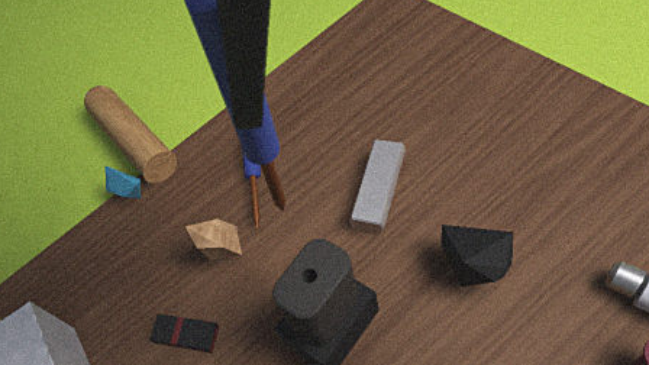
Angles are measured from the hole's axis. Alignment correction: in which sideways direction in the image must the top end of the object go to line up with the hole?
Left
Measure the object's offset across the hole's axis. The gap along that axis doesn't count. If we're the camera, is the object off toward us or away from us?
away from us
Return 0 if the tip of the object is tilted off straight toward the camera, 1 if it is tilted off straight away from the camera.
1
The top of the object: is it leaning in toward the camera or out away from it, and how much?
In toward the camera, 3 degrees
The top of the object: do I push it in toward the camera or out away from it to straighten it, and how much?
Out away from the camera, 3 degrees
